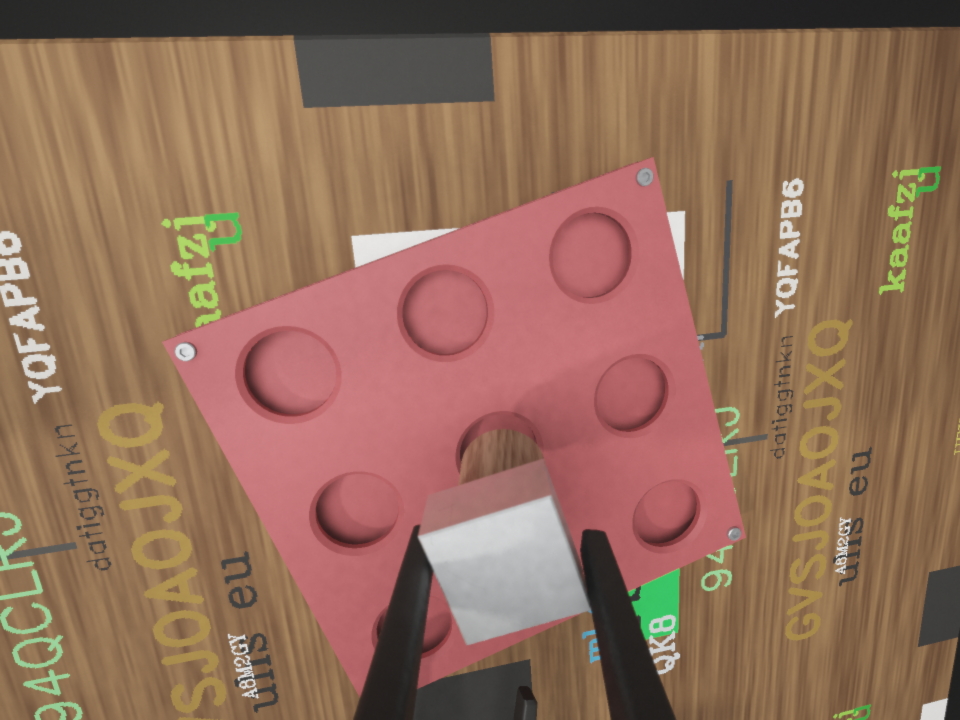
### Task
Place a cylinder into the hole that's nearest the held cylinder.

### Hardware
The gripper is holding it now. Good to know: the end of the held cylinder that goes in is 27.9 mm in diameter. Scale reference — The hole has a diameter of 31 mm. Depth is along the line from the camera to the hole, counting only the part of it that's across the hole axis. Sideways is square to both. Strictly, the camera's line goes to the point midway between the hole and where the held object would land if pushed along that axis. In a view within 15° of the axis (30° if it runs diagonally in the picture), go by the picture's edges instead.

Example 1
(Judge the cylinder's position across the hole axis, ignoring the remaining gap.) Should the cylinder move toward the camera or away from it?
away
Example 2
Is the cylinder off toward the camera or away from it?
toward
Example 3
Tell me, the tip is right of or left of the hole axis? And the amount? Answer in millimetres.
1 mm left
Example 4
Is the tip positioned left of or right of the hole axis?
left
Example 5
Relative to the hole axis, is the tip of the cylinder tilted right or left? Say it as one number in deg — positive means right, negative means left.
11
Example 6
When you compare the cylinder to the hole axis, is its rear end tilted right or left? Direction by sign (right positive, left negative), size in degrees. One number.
-11
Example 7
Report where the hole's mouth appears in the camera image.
(500, 454)
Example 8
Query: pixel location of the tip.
(503, 468)
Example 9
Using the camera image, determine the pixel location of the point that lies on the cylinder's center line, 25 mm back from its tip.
(504, 508)
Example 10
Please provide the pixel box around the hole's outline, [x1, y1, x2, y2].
[460, 416, 538, 490]
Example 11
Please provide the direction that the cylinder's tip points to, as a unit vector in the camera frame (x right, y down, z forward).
[0.02, -0.26, 0.97]
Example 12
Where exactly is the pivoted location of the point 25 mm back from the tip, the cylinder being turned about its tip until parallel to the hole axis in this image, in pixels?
(522, 505)
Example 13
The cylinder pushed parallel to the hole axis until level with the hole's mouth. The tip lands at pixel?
(486, 437)
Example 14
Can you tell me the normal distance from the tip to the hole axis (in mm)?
9
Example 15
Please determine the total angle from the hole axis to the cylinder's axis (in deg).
12
